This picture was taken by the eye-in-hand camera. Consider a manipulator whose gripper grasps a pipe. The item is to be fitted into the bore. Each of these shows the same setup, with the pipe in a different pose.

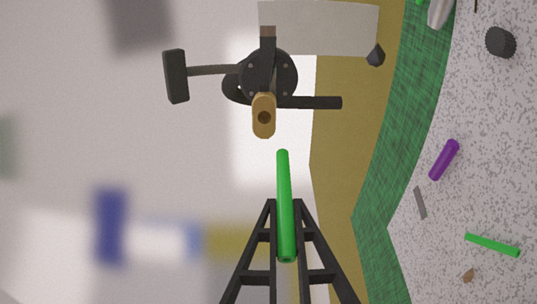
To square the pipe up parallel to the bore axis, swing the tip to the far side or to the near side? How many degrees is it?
far side, 15.6°
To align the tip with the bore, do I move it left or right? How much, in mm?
left, 13.2 mm
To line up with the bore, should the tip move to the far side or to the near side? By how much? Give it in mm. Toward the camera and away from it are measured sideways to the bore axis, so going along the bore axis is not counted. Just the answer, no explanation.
near side, 24.3 mm
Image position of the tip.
[282, 153]

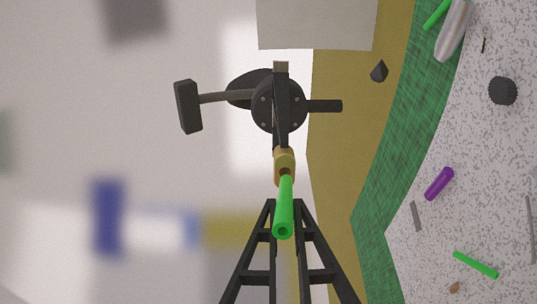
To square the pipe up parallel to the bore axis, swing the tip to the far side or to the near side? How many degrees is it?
near side, 17.9°
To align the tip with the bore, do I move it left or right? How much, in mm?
left, 0.4 mm
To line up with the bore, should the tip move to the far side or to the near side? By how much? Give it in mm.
near side, 1.3 mm
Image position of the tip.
[286, 180]

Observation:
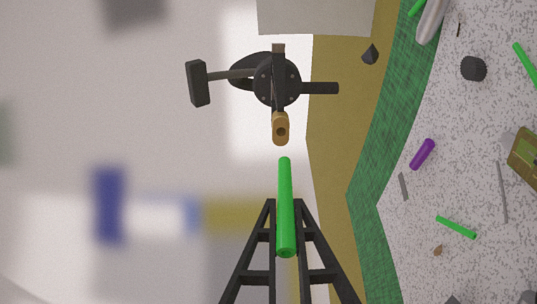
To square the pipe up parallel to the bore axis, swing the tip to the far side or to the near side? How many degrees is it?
near side, 0.8°
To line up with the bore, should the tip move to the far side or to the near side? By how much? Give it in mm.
far side, 5.1 mm
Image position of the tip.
[284, 161]

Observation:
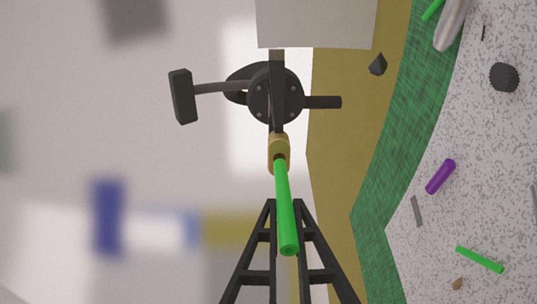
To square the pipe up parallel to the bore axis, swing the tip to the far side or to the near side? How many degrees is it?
far side, 0.1°
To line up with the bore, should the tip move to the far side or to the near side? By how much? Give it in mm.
near side, 1.6 mm
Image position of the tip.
[279, 164]

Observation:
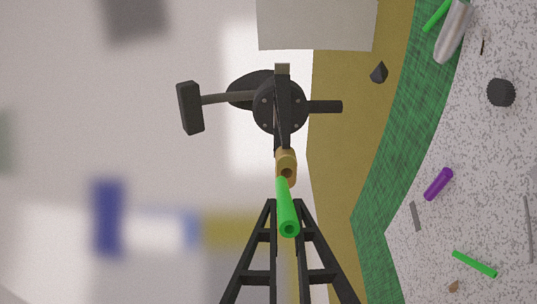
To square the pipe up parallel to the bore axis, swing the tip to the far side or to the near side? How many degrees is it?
near side, 18.8°
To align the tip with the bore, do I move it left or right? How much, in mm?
right, 5.2 mm
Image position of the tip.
[280, 181]

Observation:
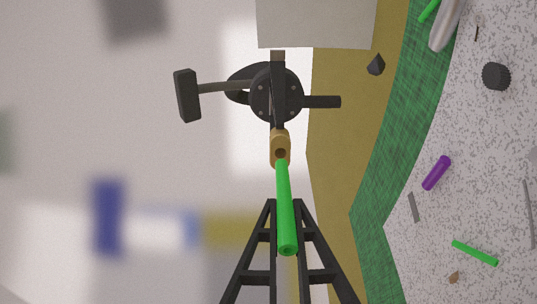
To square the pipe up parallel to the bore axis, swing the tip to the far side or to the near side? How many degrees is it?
0.0°
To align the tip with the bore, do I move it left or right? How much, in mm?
0.0 mm
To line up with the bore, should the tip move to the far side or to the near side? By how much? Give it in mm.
0.0 mm
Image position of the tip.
[281, 164]

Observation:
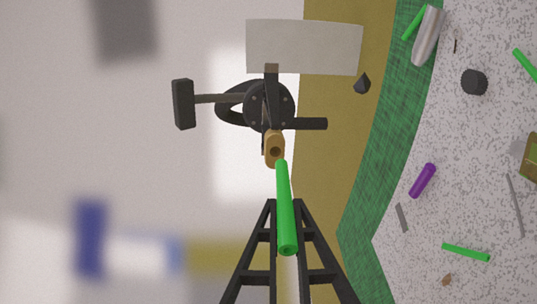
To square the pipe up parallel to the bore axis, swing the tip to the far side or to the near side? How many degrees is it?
far side, 5.8°
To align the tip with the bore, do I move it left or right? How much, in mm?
left, 2.5 mm
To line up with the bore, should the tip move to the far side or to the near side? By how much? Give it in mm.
far side, 0.2 mm
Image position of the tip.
[281, 164]

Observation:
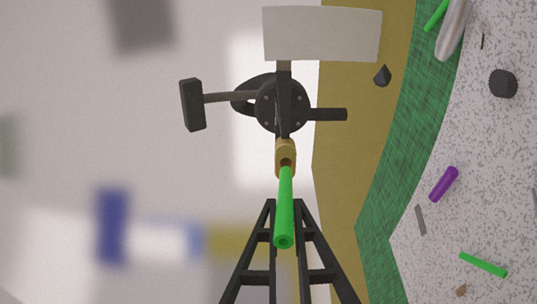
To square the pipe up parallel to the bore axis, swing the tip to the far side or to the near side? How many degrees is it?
near side, 5.5°
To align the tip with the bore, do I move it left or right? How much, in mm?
right, 0.4 mm
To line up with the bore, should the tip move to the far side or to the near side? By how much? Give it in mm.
near side, 2.0 mm
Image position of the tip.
[285, 171]
